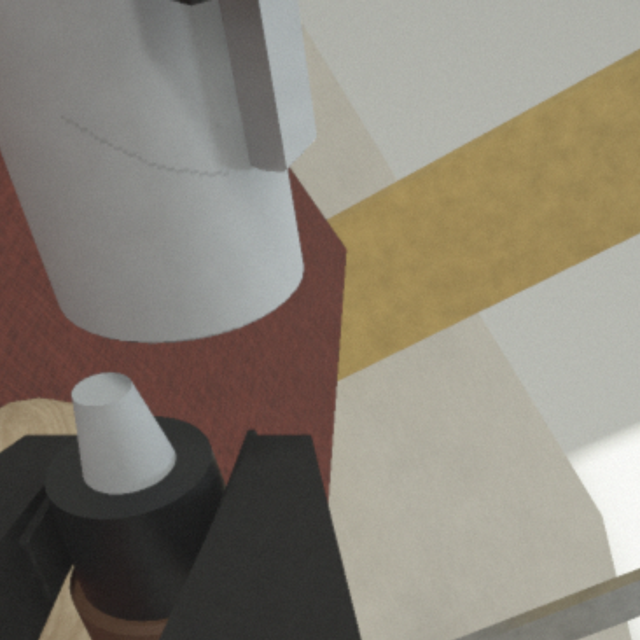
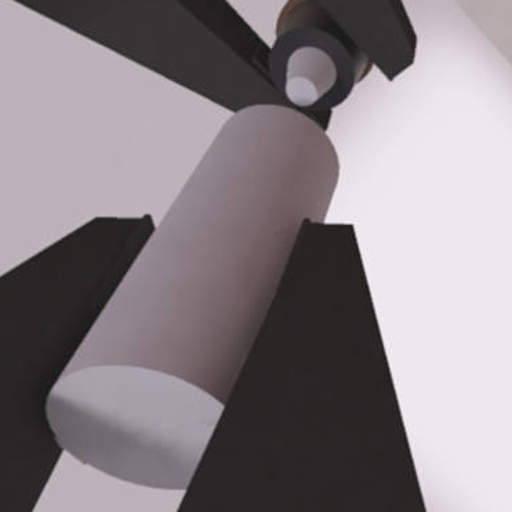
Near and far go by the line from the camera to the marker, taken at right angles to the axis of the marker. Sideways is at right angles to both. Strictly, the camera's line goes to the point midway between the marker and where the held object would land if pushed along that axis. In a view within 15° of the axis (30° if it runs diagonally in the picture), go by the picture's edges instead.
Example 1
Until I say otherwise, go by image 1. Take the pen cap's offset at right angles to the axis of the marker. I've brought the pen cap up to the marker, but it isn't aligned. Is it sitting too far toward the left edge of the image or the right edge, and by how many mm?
The right edge, 8.2 mm

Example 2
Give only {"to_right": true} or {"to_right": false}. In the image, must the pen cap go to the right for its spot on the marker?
{"to_right": false}

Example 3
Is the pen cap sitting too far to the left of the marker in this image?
No

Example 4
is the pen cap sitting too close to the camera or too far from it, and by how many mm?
too far from the camera, 1.0 mm
